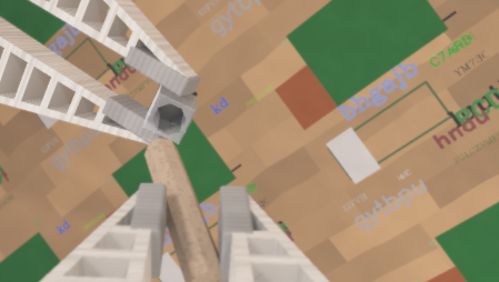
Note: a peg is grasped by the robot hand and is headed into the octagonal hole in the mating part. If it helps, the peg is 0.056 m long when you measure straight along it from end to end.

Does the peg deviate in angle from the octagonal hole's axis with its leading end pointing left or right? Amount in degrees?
Left, 17.7°
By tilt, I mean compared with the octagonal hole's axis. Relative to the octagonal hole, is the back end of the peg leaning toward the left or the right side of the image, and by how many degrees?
Toward the right side, 17.7 degrees
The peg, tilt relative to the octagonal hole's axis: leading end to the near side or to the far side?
Near side
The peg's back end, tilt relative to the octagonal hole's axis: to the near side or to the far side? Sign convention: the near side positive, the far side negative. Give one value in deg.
-11.1
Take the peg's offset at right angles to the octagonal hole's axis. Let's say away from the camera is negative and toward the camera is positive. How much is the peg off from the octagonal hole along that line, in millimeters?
-2.6 mm
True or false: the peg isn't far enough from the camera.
False
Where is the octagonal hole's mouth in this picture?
(169, 119)
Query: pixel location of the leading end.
(160, 151)
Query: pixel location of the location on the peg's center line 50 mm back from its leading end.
(202, 267)
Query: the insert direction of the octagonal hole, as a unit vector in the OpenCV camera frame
[0.02, -0.42, 0.91]
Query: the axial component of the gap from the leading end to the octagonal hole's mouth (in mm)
24.2 mm
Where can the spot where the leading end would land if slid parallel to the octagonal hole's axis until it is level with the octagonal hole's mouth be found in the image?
(165, 125)
